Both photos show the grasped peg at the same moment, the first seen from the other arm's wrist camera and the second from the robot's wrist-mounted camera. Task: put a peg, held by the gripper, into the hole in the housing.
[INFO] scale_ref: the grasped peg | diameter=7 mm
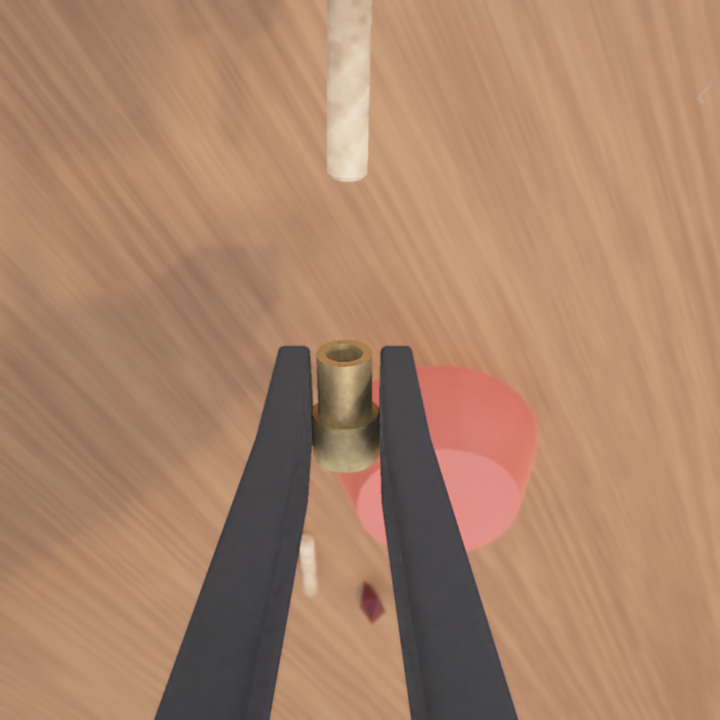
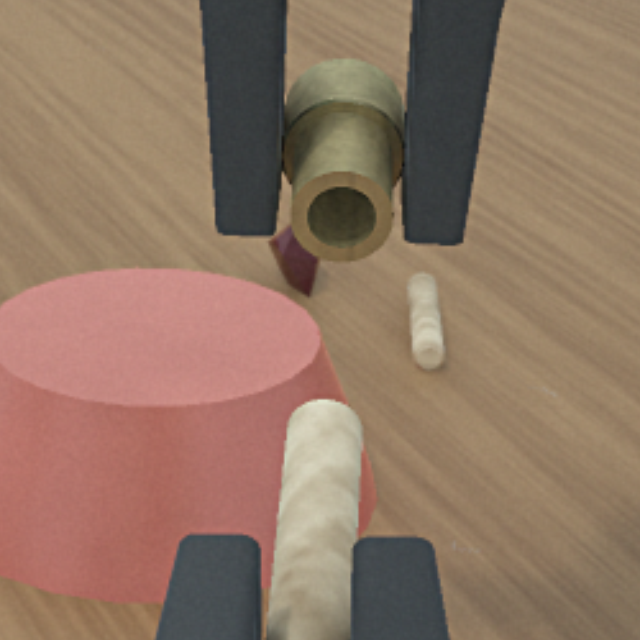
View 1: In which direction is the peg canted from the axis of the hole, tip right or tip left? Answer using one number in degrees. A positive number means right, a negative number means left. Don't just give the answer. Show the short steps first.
Tip at [347, 177]
20 mm back along its center line: [348, 54]
If it were straight, that would be at [345, 54]
The difference has a component of 3.5 px right
At about 6.18 px/mm, that's 3.5 / 6.18 = 0.6 mm
Its rear end leans asin(0.6 / 20) = 2° that way, so its tip points left
Final answer: -2
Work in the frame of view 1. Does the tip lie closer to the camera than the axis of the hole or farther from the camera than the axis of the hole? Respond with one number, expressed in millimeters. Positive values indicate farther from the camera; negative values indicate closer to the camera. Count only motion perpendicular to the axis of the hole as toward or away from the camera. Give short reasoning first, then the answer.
View 1: tip at [347, 177], hole at [344, 352]
View 2: tip at [325, 424], hole at [341, 217]
Let g be the gap along the axis, d the offset away from view 1's camera, and s the offset to the right in view 1
s ≈ 1.1 mm
In view 1 it looks 30.7 mm out along the axis: 0.88 g + 0.48 d = 30.7
In view 2 it looks 19.1 mm out along the axis: 0.5 g + 0.87 d = 19.1
Solving: g = 33.4 mm, d = 2.8 mm
Final answer: 2.8
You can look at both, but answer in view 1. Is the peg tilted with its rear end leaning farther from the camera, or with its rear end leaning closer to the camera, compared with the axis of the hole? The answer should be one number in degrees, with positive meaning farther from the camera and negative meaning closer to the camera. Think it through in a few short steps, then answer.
Tip at [347, 177]
20 mm back along its center line: [348, 54]
If it were straight, that would be at [345, 54]
The difference has a component of 0.0 px farther from the camera
At about 0.7 px/mm, that's 0.0 / 0.7 = 0.0 mm
Its rear end leans asin(0.0 / 20) = 0° that way
Final answer: 0
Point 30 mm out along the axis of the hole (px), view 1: [341, 201]
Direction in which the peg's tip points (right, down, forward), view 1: [-0.02, 0.87, 0.48]
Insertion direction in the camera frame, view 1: [0.01, 0.87, 0.49]
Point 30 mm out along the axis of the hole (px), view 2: [338, 379]
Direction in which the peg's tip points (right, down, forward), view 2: [0.05, -0.64, 0.77]
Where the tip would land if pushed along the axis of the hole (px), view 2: [330, 241]
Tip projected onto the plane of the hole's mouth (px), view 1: [349, 345]
